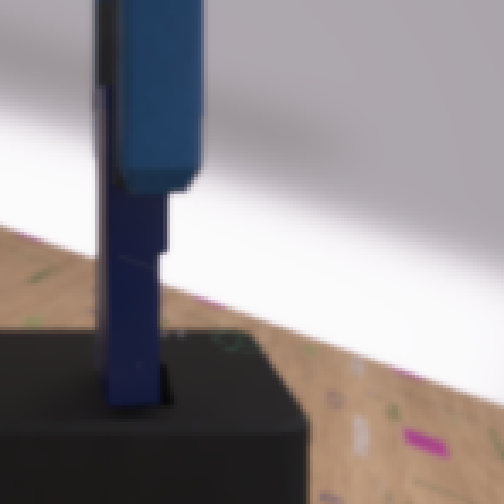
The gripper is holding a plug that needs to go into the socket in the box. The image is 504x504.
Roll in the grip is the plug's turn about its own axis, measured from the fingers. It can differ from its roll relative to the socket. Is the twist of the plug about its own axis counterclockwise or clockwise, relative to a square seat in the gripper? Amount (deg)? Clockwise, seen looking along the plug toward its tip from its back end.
0.0 degrees

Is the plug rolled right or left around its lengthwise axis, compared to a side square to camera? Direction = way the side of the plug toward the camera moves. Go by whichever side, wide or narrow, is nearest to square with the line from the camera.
right

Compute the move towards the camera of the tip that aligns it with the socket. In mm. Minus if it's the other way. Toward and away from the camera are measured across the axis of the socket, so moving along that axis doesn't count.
-1
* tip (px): (125, 384)
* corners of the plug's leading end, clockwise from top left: (95, 364), (141, 363), (161, 407), (106, 408)
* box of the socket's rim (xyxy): [113, 362, 175, 407]
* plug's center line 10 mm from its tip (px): (125, 274)
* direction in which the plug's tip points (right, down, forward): [0.00, 0.99, 0.11]
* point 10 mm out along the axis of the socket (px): (142, 274)
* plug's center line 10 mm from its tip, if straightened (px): (125, 274)
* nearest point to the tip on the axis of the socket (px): (142, 380)
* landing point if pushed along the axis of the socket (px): (125, 386)
